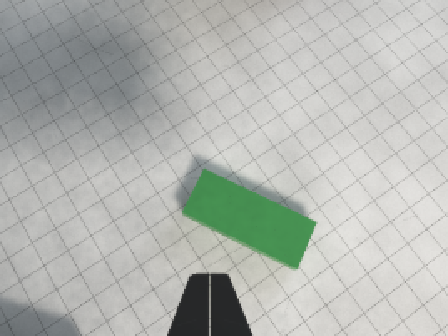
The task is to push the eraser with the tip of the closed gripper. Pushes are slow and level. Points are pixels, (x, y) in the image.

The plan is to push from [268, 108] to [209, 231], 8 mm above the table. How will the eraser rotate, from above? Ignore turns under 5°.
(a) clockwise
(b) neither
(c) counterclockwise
c
